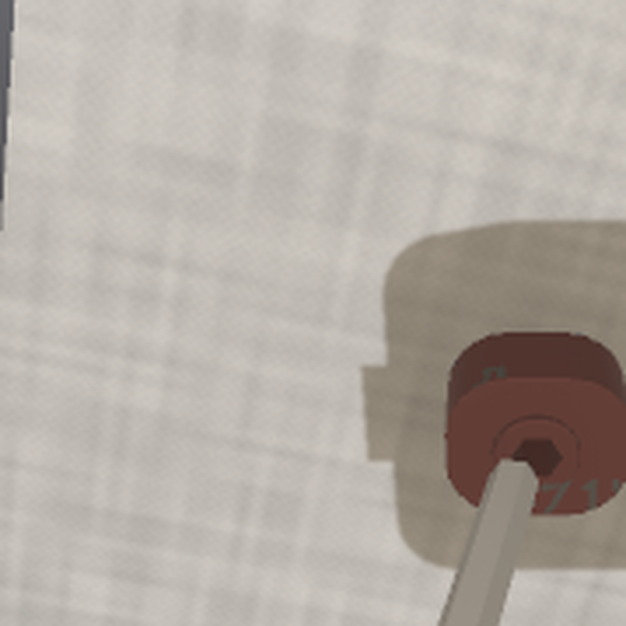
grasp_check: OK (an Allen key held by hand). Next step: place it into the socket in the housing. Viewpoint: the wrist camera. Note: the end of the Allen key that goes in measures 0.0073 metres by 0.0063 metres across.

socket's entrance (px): (536, 457)
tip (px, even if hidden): (514, 477)
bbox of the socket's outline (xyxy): [512, 438, 561, 476]
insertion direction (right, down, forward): [0.00, -0.48, 0.87]
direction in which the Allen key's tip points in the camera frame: [0.20, -0.46, 0.86]
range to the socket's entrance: 19.0 cm
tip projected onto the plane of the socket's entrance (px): (513, 442)
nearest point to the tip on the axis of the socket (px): (538, 493)
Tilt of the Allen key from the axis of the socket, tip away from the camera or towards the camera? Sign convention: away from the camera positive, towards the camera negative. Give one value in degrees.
1
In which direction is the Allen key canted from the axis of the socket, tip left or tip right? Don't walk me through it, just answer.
right
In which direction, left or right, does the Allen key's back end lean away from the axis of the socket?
left
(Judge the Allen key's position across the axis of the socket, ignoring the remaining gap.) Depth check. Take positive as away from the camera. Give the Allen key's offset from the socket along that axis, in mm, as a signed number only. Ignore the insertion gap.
-2.9
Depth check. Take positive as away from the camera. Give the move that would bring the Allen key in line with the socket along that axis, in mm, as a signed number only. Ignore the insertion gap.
+2.9
